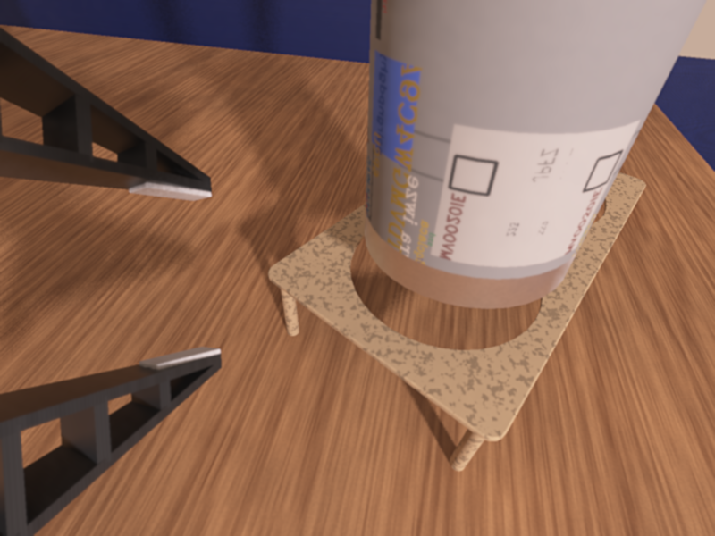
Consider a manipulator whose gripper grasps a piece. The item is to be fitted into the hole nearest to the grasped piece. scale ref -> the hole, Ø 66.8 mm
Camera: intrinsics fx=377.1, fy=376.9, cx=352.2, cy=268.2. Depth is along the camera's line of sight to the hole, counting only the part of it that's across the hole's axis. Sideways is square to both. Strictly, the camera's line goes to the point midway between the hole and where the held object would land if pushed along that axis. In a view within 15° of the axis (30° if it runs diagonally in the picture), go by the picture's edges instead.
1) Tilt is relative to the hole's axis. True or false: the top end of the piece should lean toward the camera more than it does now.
True

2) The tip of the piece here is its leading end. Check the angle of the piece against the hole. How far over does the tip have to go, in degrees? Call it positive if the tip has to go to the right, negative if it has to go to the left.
-3°

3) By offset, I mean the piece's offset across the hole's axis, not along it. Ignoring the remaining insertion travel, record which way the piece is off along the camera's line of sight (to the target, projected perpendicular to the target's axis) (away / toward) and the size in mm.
Toward, 6 mm

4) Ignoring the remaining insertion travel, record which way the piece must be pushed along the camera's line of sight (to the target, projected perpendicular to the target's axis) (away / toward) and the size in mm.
Away, 6 mm

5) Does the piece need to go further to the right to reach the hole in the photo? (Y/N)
N
